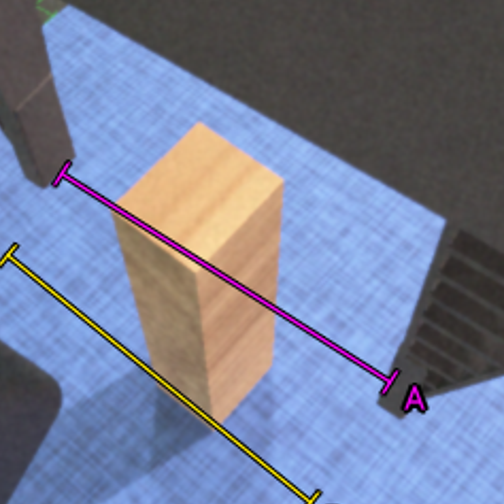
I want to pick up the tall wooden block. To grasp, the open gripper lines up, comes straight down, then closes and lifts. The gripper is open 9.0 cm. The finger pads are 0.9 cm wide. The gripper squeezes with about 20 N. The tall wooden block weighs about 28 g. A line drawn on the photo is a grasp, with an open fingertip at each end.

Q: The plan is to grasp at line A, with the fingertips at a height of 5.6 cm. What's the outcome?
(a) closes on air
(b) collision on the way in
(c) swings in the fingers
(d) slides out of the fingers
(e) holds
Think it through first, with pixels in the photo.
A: Open fingertips: (61, 173) and (390, 382)
Way in: clear.
The fingers overlap it by 3.5 cm from their tips.
Width at the pads: 2.1 cm
Once gripped, the pads press on it head-on.
Weight: about 28 g
Center of mass: (208, 303), 0.4 cm horizontally from the middle of where it's gripped
The pads can hold that.
Answer: e
